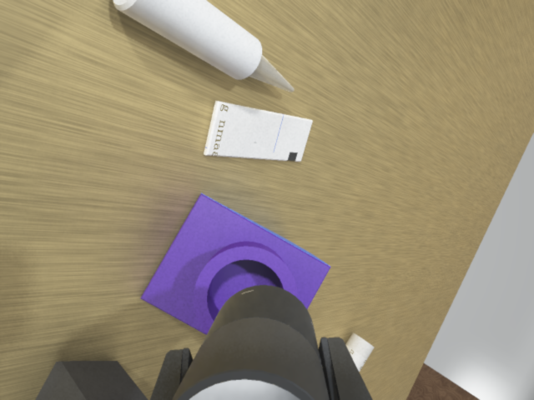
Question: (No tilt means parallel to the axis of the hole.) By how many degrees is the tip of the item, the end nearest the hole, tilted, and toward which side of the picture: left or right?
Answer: 5° to the right

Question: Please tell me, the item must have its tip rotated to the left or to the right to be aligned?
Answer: To the left.

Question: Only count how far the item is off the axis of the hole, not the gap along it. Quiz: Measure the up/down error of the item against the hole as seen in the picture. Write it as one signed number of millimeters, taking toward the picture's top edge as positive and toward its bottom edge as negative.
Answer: -1.5 mm

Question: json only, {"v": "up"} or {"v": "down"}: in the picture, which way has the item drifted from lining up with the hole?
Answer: {"v": "down"}

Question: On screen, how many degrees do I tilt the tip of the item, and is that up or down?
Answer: 3°, down

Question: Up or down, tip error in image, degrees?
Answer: Up 3°

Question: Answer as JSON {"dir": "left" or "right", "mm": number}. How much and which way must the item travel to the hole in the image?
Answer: {"dir": "left", "mm": 4.8}

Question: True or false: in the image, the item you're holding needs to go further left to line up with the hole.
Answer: True
